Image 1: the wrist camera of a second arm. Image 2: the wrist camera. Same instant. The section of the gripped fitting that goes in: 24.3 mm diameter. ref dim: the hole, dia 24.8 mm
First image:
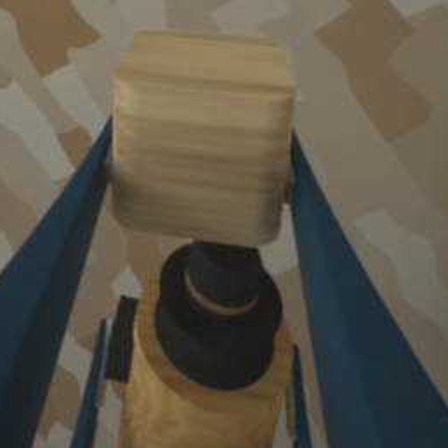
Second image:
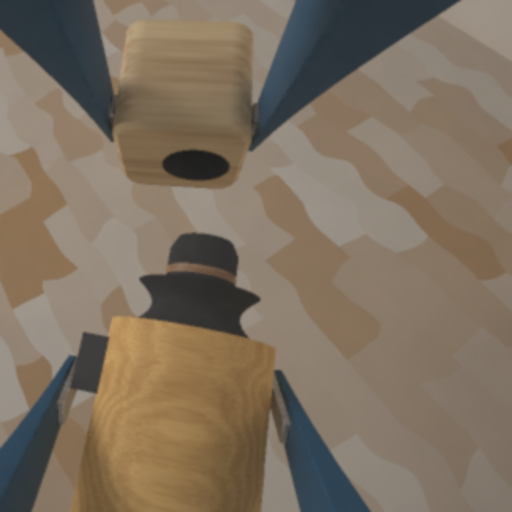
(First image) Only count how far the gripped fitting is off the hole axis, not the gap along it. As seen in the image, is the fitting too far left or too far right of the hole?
Too far right

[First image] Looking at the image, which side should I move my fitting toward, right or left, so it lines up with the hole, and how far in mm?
Left, 5.4 mm

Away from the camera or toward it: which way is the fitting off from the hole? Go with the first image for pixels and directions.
away

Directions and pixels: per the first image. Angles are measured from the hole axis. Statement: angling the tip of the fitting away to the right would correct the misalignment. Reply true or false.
false

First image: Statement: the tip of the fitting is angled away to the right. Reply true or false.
true

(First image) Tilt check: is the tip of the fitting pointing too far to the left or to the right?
right
